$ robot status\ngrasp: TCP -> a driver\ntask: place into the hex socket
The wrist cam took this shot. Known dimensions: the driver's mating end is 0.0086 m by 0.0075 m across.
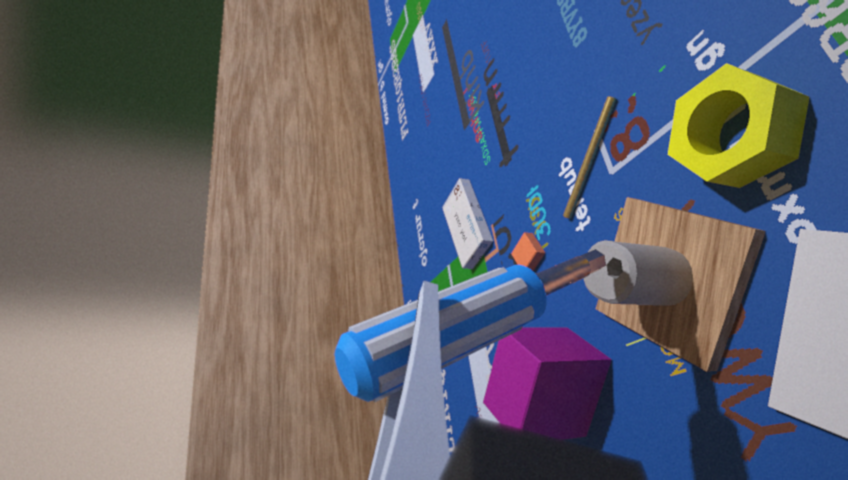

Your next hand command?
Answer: Swing the driver's back end 20° up in the image and 7° farther from the camera, pivoting on its leading end. Turn it 16° counterclockwise, as seen from its back end. Move the driver 0.30 cm down in the image and 0.23 cm farther from the camera. Then push it straight in.
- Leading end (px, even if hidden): (598, 259)
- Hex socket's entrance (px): (614, 268)
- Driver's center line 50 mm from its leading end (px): (503, 301)
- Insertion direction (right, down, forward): [0.90, 0.08, 0.42]
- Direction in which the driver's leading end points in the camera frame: [0.82, -0.26, 0.50]
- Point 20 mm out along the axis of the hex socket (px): (576, 265)
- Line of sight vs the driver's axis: 42°
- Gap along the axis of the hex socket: 1.15 cm
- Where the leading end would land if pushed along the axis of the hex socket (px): (619, 261)
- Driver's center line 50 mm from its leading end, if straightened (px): (490, 250)
